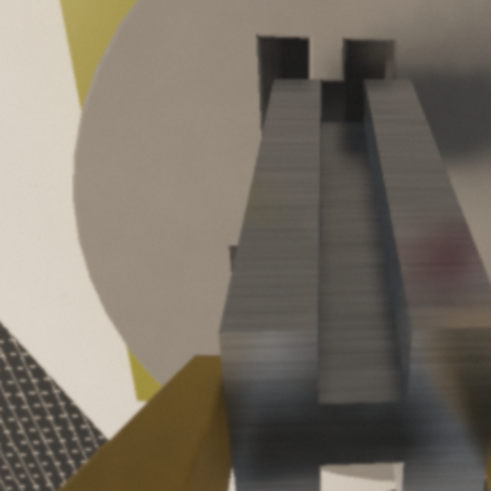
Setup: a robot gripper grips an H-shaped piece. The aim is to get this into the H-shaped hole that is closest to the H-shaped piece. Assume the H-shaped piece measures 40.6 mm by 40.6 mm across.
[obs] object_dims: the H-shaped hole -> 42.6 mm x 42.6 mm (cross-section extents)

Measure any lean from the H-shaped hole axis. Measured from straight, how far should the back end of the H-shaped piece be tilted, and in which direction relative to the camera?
2°, away from the camera
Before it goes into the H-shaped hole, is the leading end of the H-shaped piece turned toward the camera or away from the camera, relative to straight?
away
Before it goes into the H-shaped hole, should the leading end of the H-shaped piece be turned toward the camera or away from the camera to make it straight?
toward
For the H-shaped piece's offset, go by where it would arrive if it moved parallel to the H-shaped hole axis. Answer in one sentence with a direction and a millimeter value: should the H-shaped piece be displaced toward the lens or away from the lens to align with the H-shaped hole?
It should be displaced 5.6 mm toward the lens.
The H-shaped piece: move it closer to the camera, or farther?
Closer
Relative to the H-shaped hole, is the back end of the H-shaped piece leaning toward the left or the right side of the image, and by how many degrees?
Toward the right side, 3 degrees
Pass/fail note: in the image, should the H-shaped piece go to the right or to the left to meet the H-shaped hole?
To the left
